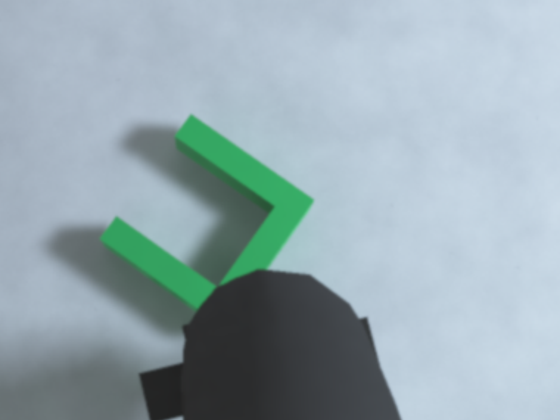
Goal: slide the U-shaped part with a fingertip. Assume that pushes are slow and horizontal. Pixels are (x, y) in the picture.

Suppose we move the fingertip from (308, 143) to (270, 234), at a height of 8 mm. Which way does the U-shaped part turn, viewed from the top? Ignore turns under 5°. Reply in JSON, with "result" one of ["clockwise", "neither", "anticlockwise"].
{"result": "clockwise"}
